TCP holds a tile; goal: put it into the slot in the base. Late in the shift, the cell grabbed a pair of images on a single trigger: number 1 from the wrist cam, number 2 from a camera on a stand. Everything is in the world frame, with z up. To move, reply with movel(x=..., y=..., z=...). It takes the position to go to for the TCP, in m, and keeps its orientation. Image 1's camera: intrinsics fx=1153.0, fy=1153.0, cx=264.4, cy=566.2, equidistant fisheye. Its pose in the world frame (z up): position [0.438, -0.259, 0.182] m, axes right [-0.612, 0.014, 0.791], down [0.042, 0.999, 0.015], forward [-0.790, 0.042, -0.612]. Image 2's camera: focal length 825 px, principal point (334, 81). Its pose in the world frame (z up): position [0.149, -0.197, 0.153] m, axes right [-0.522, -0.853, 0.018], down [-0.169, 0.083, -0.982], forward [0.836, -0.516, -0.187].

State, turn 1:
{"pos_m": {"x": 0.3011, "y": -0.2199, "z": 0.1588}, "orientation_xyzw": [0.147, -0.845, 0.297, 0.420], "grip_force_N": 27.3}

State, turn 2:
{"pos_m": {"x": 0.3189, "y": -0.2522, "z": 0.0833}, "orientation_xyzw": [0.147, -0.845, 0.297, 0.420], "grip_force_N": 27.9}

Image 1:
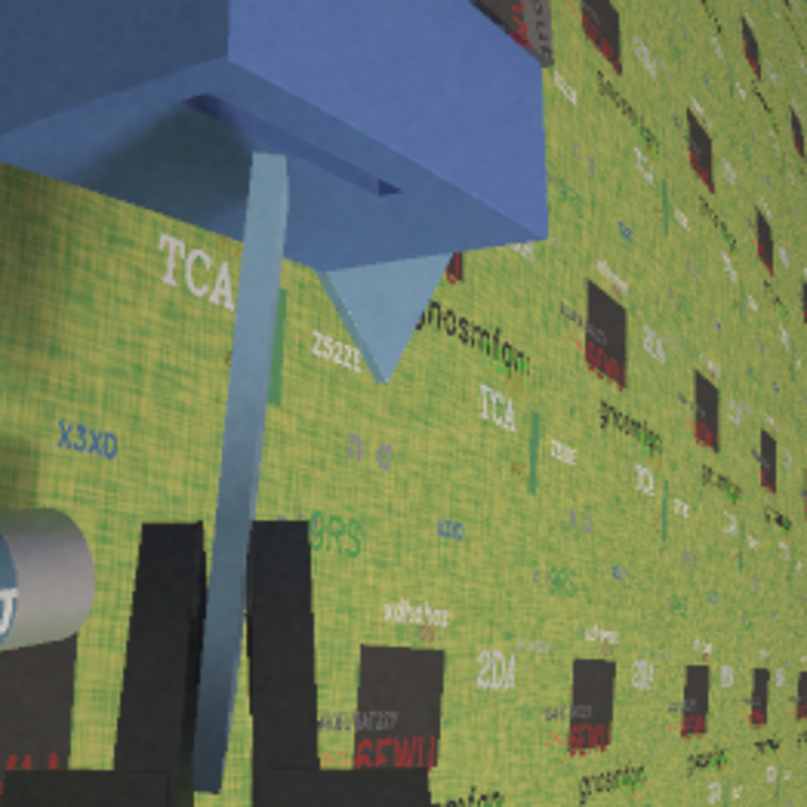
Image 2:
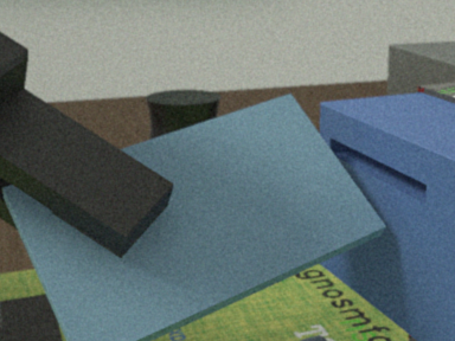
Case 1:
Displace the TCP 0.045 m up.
movel(x=0.3189, y=-0.2522, z=0.1283)
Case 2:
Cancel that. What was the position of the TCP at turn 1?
{"x": 0.3011, "y": -0.2199, "z": 0.1588}
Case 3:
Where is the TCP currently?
{"x": 0.3189, "y": -0.2522, "z": 0.0833}
